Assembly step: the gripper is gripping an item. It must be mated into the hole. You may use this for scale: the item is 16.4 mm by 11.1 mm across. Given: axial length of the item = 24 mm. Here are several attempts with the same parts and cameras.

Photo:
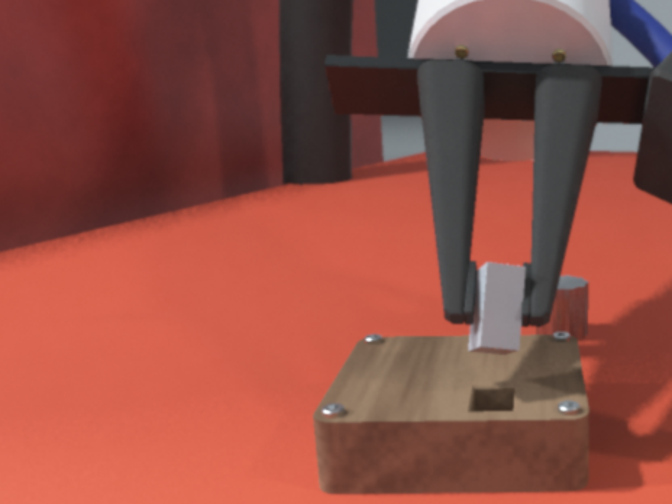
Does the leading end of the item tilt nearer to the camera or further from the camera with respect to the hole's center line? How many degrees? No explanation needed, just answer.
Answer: nearer, 26°

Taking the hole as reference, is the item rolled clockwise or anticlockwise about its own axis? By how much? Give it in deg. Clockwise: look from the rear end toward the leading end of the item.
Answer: anticlockwise, 15°
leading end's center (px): [492, 350]
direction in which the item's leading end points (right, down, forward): [-0.07, 0.98, -0.18]

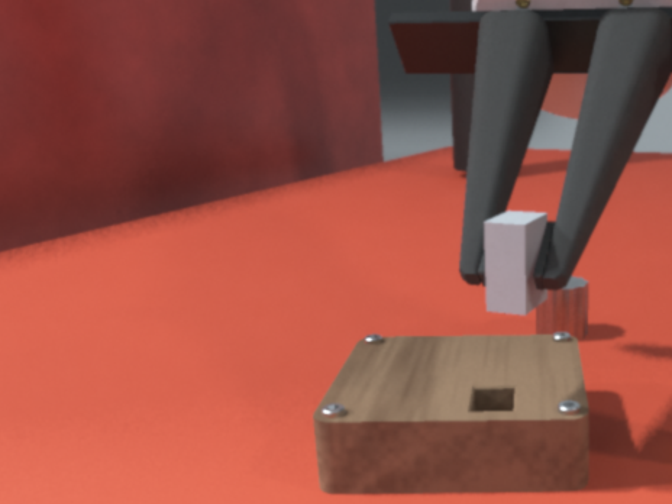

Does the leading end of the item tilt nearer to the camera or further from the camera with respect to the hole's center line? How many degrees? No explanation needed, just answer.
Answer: 0°

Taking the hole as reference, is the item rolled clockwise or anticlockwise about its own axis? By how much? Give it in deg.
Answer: clockwise, 21°
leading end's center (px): [517, 304]
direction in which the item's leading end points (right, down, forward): [0.01, 0.96, 0.27]

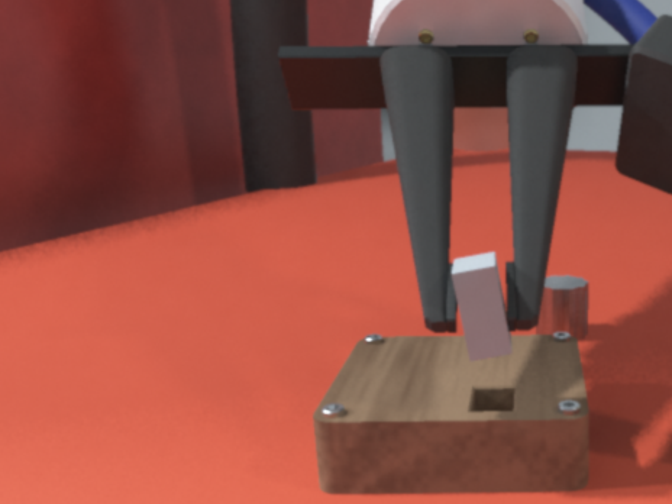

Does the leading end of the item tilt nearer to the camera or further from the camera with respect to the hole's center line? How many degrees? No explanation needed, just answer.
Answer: nearer, 1°

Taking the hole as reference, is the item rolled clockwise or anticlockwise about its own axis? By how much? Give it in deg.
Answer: anticlockwise, 3°
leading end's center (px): [491, 347]
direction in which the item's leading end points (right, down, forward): [0.17, 0.95, 0.26]

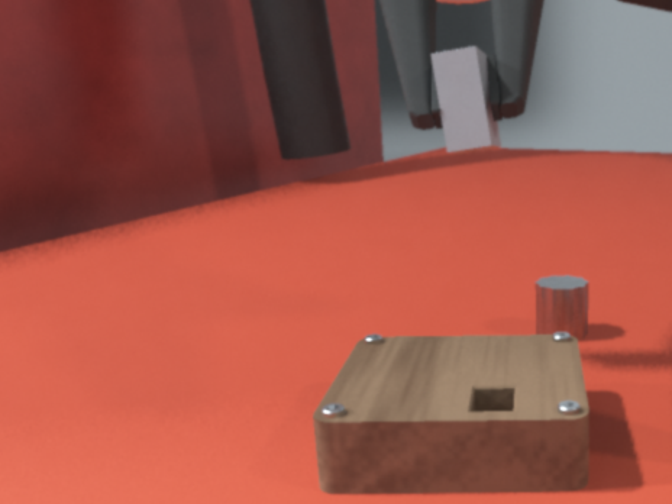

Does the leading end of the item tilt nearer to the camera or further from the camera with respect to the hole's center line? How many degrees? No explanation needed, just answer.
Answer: nearer, 9°

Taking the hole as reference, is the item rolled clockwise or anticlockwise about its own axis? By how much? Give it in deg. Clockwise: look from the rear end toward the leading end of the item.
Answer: clockwise, 6°
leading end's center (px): [475, 149]
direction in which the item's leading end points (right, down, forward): [0.15, 0.98, 0.13]

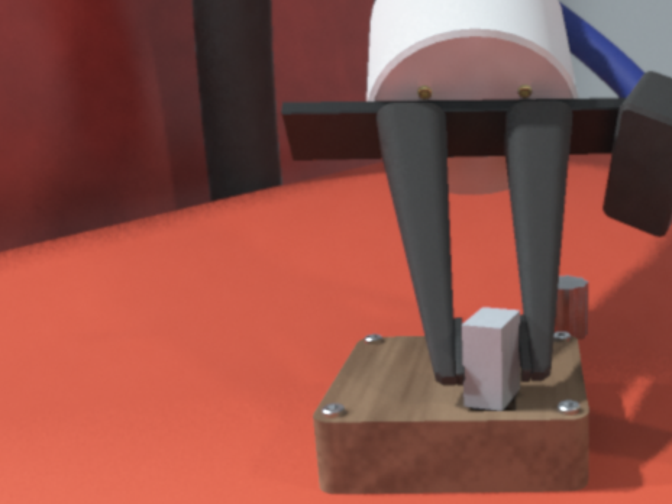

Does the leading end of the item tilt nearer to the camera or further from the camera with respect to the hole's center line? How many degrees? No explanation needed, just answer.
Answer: 0°

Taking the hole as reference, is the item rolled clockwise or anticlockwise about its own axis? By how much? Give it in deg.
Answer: clockwise, 17°
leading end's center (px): [492, 397]
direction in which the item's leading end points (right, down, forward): [0.00, 0.96, 0.27]

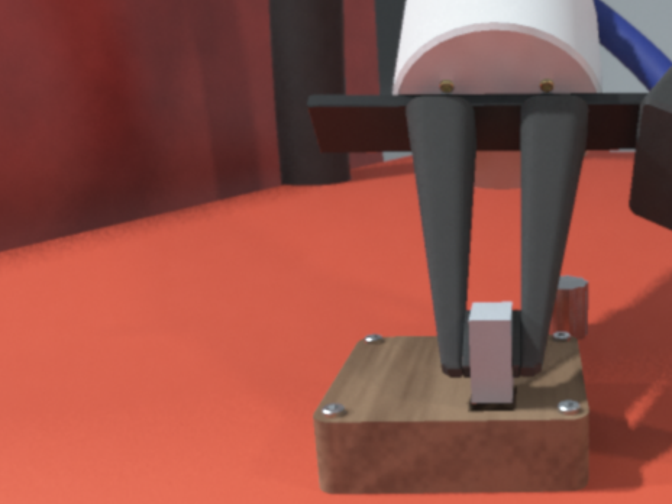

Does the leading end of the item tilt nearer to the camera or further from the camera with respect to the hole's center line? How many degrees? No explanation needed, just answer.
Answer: 0°

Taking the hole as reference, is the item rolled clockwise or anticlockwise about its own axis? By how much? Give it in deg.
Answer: 0°
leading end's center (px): [493, 391]
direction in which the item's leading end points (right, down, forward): [0.01, 0.96, 0.27]

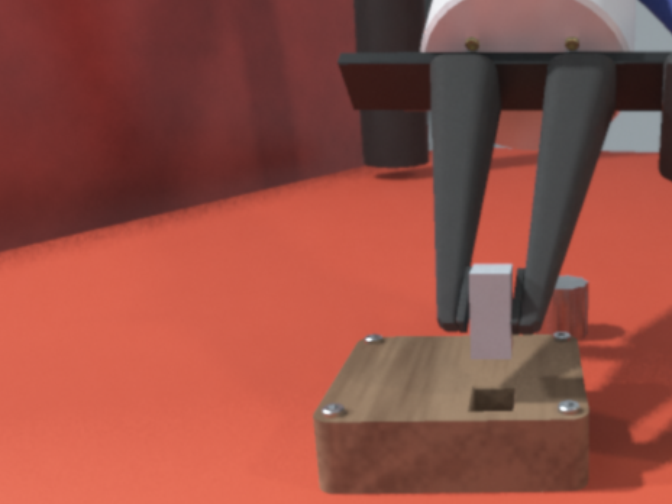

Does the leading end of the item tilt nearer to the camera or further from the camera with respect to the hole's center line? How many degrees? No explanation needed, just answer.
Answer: nearer, 5°

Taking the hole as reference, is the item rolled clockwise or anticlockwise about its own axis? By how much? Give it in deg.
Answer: clockwise, 1°
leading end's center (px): [492, 351]
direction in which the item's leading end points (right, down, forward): [0.00, 0.98, 0.19]

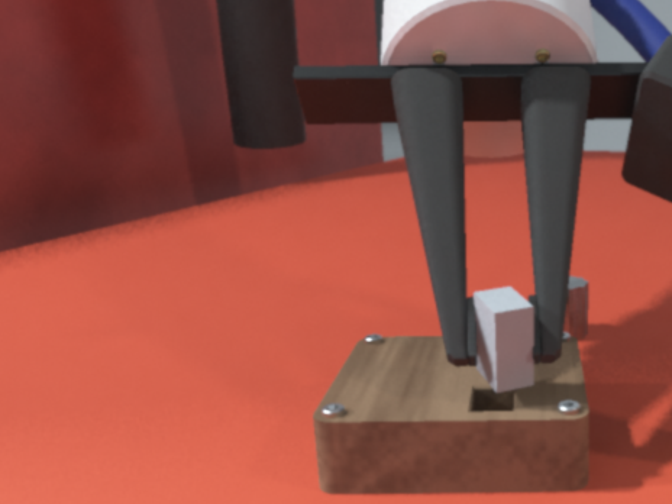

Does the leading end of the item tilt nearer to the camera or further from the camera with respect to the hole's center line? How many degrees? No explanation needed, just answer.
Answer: further, 5°

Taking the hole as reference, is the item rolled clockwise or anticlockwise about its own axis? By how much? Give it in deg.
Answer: anticlockwise, 23°
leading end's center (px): [504, 376]
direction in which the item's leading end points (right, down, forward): [0.00, 0.93, 0.36]
